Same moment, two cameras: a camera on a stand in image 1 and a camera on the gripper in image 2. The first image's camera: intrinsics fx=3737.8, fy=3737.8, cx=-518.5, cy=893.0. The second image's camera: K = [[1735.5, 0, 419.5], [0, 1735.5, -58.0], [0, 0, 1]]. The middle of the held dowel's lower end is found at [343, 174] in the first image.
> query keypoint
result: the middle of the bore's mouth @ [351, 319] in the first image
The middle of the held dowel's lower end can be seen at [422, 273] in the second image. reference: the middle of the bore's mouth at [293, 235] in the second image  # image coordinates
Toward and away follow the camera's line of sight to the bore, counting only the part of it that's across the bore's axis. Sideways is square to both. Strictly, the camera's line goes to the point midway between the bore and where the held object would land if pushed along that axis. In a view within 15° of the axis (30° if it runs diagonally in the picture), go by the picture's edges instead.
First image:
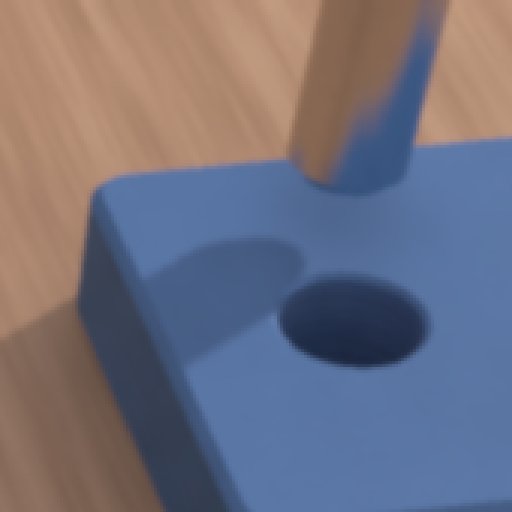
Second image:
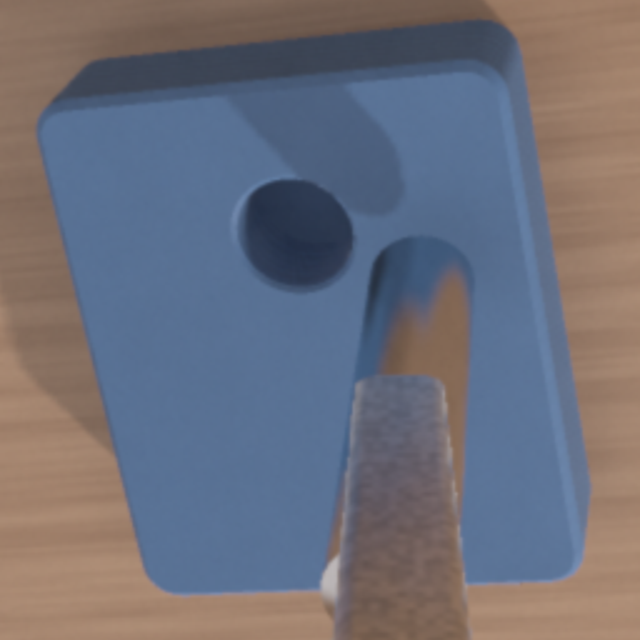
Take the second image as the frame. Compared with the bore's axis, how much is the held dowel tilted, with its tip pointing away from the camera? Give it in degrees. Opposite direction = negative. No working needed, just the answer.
-2
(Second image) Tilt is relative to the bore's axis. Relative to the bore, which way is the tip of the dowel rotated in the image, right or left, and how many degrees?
Left, 7 degrees
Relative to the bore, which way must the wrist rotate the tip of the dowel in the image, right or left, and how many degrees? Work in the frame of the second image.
Right, 7 degrees
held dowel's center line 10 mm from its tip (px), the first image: [372, 54]
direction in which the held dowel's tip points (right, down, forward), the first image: [-0.07, 0.76, 0.65]
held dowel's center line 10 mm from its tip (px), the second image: [415, 341]
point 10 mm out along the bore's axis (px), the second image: [266, 290]
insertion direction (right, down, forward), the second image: [0.16, -0.30, 0.94]
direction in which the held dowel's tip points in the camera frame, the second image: [0.06, -0.37, 0.93]
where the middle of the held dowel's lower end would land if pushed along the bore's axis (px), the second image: [430, 250]
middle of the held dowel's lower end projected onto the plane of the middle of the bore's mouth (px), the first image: [334, 219]
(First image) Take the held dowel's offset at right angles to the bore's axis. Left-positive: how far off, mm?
2.7 mm
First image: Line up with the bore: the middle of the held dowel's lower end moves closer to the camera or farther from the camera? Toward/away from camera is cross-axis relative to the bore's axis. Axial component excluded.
closer
